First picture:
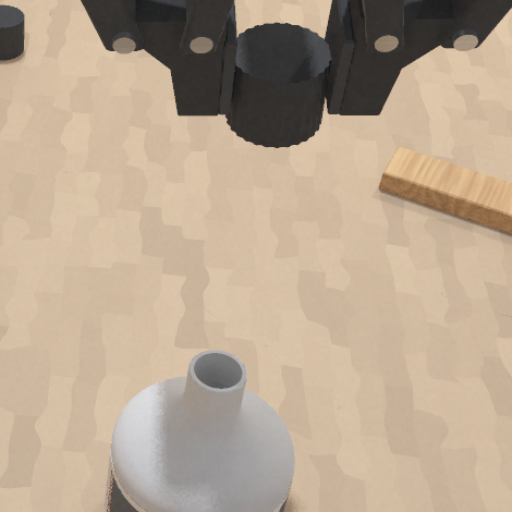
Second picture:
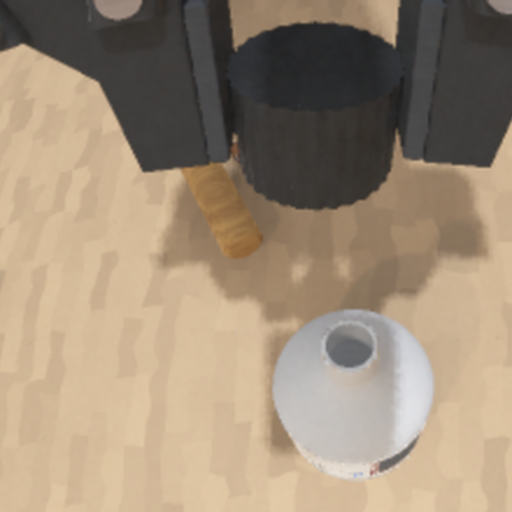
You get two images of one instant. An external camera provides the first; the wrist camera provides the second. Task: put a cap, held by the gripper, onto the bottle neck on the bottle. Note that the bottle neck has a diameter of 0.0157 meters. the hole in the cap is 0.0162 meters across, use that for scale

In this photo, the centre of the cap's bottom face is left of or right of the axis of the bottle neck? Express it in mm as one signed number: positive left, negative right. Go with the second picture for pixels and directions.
2.1

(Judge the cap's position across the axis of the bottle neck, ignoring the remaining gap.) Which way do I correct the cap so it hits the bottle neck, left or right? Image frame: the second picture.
right

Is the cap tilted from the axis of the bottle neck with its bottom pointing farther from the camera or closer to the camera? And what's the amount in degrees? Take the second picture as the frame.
5.2° closer

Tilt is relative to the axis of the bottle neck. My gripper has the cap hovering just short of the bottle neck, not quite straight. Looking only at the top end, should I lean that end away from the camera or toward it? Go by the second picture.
Toward the camera.
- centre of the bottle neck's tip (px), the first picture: [218, 370]
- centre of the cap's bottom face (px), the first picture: [273, 116]
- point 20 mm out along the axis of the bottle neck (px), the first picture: [228, 316]
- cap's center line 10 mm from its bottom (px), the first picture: [277, 80]
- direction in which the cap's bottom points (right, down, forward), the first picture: [0.04, 0.68, 0.73]
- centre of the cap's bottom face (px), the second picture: [316, 158]
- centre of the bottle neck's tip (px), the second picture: [349, 345]
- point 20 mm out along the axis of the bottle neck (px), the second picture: [346, 313]
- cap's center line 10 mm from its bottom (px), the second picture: [315, 106]
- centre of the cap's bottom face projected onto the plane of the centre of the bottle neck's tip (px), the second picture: [343, 354]
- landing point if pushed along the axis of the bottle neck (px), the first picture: [224, 363]

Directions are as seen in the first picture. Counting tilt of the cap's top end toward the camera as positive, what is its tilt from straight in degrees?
6.3°

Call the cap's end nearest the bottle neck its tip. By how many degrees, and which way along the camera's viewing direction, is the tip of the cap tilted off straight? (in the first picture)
6.3° away from the camera
